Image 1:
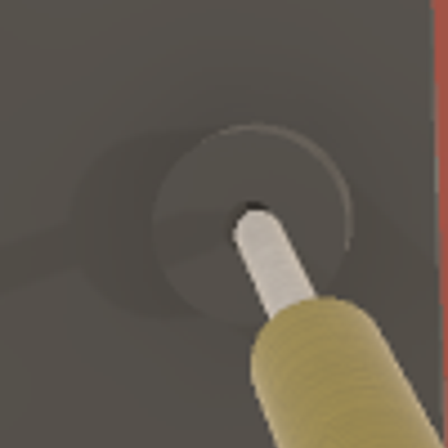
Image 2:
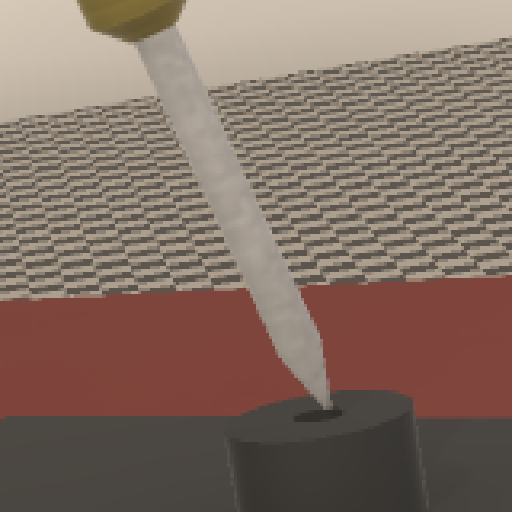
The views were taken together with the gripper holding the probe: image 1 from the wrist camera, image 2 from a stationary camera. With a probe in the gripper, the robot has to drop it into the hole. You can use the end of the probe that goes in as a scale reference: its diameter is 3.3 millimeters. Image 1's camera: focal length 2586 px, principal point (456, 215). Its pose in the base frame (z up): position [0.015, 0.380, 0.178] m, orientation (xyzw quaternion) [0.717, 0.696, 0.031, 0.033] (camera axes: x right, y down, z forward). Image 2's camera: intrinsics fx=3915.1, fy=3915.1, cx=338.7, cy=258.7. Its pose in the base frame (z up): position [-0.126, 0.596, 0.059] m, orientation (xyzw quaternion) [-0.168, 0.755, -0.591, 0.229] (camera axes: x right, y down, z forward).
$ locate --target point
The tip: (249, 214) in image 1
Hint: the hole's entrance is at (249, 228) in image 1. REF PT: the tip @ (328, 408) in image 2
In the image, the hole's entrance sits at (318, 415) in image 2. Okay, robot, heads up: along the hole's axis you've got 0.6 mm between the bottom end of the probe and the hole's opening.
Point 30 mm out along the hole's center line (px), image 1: (209, 274)
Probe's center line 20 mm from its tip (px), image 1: (288, 297)
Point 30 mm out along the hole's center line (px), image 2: (256, 16)
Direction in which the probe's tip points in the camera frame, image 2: [0.40, 0.88, 0.25]
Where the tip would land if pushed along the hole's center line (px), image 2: (329, 416)
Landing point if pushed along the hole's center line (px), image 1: (250, 213)
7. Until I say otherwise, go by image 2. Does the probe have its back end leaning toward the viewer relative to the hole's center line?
Yes
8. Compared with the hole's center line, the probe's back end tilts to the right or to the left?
Left
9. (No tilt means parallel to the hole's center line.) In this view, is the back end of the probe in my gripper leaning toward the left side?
Yes
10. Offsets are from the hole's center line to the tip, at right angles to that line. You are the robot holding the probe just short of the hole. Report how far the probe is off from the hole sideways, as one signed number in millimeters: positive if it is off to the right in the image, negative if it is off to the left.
+0.8 mm
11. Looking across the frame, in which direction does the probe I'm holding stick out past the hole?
To the right.
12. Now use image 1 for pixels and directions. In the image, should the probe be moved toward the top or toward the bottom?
Bottom
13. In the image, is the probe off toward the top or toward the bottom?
Top
